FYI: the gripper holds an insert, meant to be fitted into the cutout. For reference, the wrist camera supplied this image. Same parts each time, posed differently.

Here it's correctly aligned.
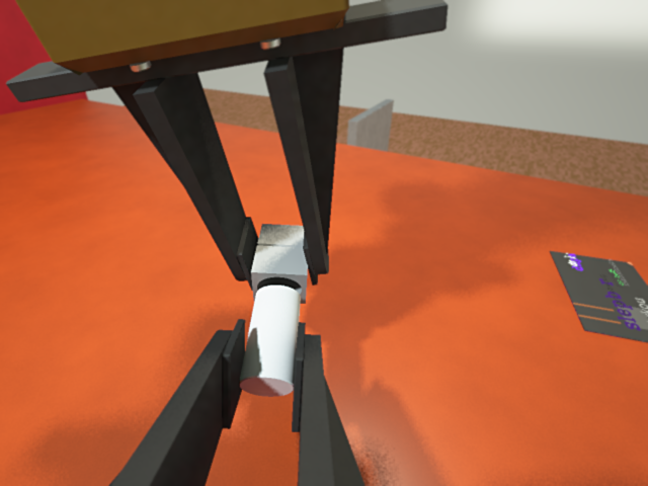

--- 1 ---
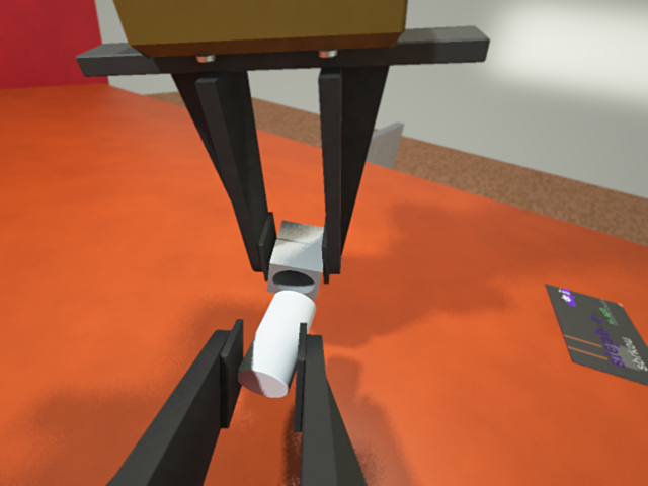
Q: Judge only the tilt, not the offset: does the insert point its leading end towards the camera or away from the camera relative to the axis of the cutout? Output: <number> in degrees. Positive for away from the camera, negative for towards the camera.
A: 3
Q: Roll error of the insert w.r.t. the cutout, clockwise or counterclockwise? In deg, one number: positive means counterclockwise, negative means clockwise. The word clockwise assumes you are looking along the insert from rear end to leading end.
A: 1
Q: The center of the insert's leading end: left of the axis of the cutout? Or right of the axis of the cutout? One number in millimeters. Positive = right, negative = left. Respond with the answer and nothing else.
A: 2.1

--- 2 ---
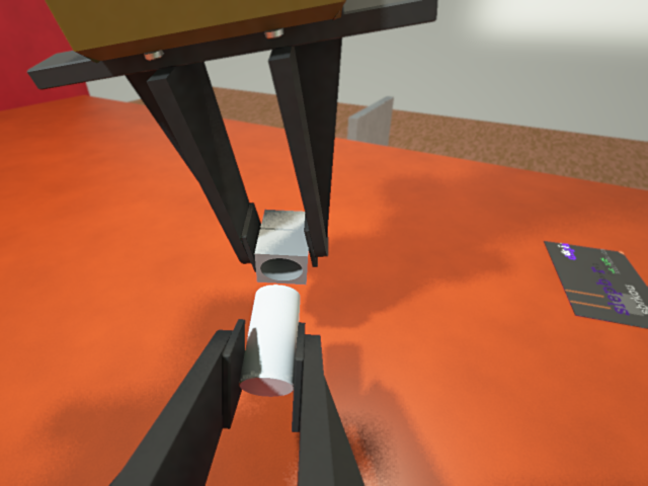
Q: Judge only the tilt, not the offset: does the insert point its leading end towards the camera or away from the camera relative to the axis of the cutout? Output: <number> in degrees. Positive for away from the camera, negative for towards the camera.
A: 0
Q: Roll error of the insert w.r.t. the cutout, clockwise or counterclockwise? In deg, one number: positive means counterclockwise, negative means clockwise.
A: 0
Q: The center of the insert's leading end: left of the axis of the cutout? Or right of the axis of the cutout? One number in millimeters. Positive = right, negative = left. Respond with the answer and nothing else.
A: 0.0

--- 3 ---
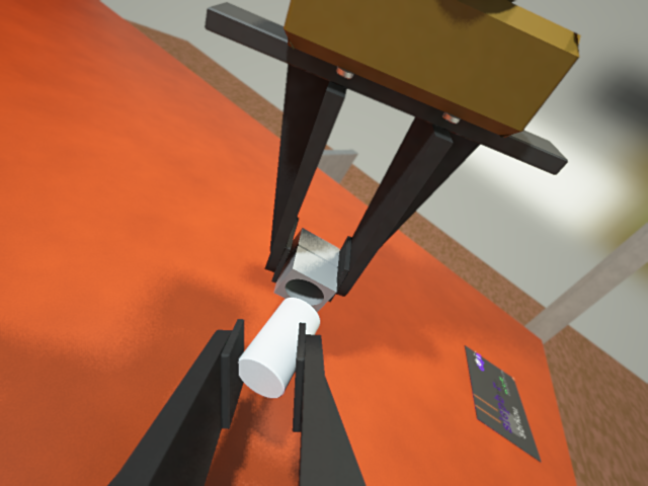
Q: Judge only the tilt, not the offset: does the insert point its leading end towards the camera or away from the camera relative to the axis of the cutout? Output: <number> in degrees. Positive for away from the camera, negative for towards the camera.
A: 11
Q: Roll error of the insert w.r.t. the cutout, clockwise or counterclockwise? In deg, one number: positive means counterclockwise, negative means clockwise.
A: 2
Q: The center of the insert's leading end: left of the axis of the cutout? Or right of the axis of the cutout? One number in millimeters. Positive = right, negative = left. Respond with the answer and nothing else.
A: 0.1
